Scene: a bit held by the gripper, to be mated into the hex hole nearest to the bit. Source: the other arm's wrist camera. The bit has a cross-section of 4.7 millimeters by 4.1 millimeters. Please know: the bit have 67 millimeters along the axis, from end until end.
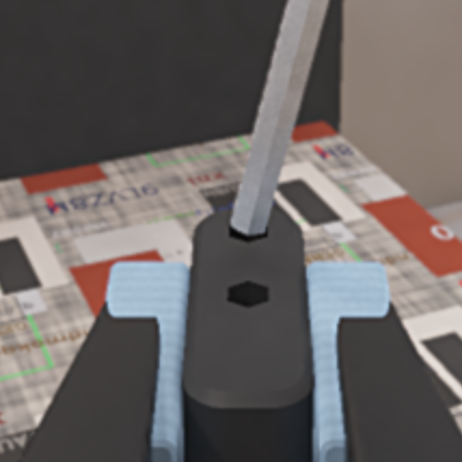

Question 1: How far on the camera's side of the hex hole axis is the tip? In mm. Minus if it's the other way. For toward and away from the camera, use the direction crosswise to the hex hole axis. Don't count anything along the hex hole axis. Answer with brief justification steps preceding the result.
Tip at [247, 226], hex hole at [248, 231]
Gap along the axis ≈ 3.0 mm
Pushed straight in, it lands at [247, 247]
Its miss has a component of 16.7 px towards the camera
Scale that way ≈ 4.34 px/mm
Offset = 16.7 / 4.34 = 3.8 mm
Final answer: 3.8
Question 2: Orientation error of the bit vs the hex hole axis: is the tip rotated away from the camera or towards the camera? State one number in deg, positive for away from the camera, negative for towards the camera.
-1
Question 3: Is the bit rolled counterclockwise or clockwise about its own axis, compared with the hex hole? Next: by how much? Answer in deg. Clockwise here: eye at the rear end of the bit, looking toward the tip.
2 degrees clockwise
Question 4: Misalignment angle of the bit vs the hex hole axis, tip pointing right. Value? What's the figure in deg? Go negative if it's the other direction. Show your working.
Tip at [247, 226]
20 mm back along its center line: [287, 76]
If it were straight, that would be at [247, 73]
The difference has a component of 40.5 px right
At about 8.83 px/mm, that's 40.5 / 8.83 = 4.6 mm
Its rear end leans asin(4.6 / 20) = 13° that way, so its tip points left
Final answer: -13
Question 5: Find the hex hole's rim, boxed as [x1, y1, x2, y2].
[228, 220, 267, 242]
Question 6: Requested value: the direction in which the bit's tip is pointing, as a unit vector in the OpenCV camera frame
[-0.23, 0.90, 0.37]
